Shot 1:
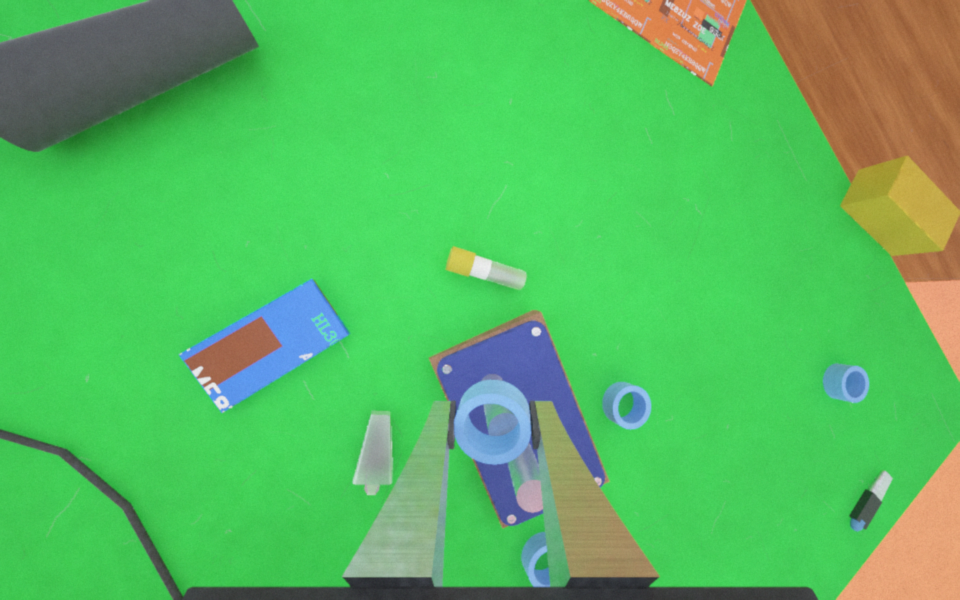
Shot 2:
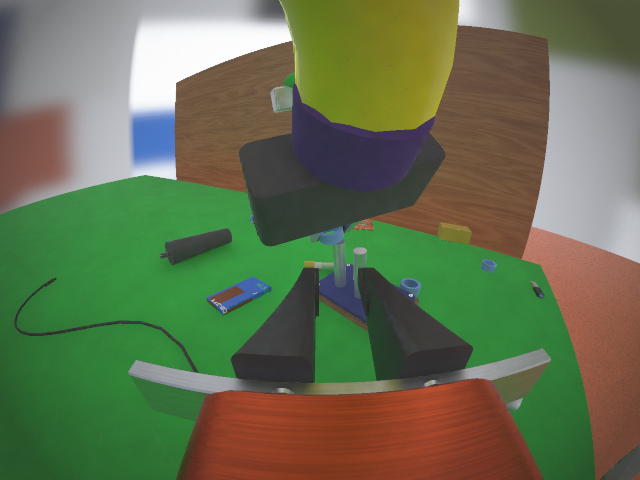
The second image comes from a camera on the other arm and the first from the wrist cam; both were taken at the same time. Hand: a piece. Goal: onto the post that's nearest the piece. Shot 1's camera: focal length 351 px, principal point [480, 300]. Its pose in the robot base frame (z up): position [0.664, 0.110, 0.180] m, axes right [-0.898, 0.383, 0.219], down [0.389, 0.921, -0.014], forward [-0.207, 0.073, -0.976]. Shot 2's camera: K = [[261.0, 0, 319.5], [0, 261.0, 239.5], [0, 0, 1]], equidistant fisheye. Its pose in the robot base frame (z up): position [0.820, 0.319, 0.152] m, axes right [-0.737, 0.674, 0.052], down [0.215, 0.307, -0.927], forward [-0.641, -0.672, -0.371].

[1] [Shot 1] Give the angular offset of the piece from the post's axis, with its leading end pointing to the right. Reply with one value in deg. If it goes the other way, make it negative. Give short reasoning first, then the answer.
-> Leading end at [494, 412]
10 mm back along its center line: [492, 428]
If it were straight, that would be at [496, 424]
The difference has a component of 5.8 px to the left
At about 3.15 px/mm, that's 5.8 / 3.15 = 1.8 mm
Its rear end leans asin(1.8 / 10) = 10° that way, so its leading end points to the right
So: 10
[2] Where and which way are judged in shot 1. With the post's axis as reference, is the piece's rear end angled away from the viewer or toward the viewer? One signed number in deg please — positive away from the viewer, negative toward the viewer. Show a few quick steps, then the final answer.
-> Leading end at [494, 412]
10 mm back along its center line: [492, 428]
If it were straight, that would be at [496, 424]
The difference has a component of 2.7 px away from the viewer
At about 3.06 px/mm, that's 2.7 / 3.06 = 0.9 mm
Its rear end leans asin(0.9 / 10) = 5° that way, so its leading end points toward the viewer
So: 5
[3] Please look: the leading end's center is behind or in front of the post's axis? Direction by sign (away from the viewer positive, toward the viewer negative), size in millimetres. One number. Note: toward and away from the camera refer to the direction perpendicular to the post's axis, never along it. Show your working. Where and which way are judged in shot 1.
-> Shot 1: leading end at [494, 412], post at [505, 429]
Shot 2: leading end at [331, 236], post at [338, 241]
Let g be the gap along the axis, d the offset away from shot 1's camera, and s the offset to the right in shot 1
s ≈ -2.2 mm
In shot 1 it looks -6.4 mm out along the axis: 0.41 g + 0.91 d + 0.02 s = -6.4
In shot 2 it looks 4.7 mm out along the axis: 0.87 g - 0.39 d + 0.3 s = 4.7
Solving: g = 2.5 mm, d = -8.1 mm
So: -8.1
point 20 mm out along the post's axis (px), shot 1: [513, 458]
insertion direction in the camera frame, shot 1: [-0.05, -0.06, 1.00]
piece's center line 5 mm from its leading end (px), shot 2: [330, 232]
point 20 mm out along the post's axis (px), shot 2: [337, 222]
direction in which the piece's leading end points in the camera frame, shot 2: [0.18, 0.76, 0.62]
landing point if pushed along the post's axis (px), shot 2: [331, 239]
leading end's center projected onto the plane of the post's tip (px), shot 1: [493, 409]
